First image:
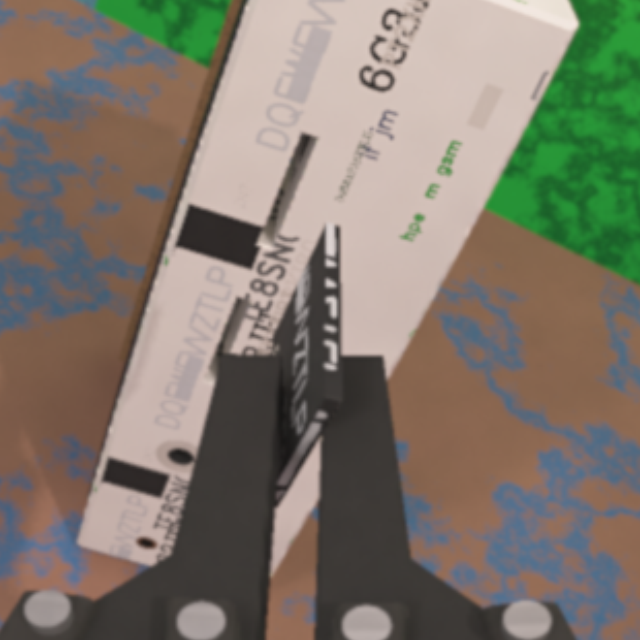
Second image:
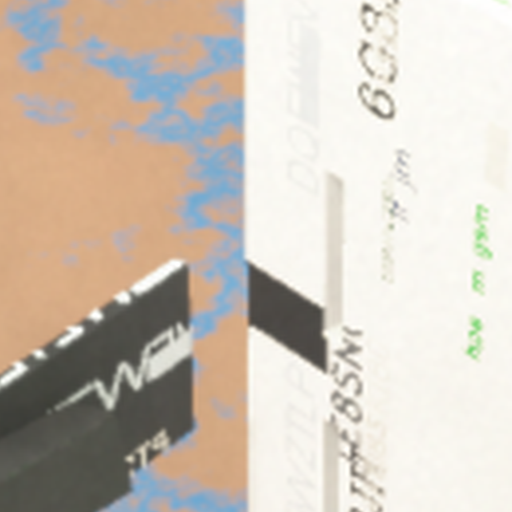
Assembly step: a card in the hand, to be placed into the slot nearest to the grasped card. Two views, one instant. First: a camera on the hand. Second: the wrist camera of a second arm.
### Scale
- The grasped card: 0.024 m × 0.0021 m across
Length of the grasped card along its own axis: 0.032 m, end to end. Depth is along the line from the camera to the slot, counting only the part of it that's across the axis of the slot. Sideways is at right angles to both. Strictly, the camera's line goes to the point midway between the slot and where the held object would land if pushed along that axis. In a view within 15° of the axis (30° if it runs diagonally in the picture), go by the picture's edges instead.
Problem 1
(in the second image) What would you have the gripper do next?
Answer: Swing the card's rear end 3.1° toward the top of the picture, pivoting on its leading end. Move the card 0.0057 m further from the camera. Then slide it straight in.

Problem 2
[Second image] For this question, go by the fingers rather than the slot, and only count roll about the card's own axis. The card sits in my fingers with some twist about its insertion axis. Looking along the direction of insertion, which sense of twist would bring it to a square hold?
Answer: Counterclockwise

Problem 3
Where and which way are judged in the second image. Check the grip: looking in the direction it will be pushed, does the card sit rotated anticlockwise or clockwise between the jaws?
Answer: It sits rotated clockwise between the jaws.
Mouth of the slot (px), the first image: [286, 193]
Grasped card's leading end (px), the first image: [304, 282]
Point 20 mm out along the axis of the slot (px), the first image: [276, 266]
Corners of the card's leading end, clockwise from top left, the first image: [326, 221], [340, 225], [285, 337], [272, 334]
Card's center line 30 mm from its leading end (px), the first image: [300, 444]
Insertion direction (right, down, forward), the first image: [0.02, -0.47, 0.88]
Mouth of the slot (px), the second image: [333, 259]
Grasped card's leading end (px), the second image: [186, 345]
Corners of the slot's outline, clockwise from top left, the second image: [326, 170], [343, 181], [340, 344], [324, 333]
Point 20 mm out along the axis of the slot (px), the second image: [212, 332]
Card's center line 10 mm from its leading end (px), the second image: [121, 389]
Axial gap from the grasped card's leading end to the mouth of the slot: 0.0272 m
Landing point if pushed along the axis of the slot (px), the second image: [355, 242]
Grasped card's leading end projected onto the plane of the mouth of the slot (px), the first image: [314, 179]
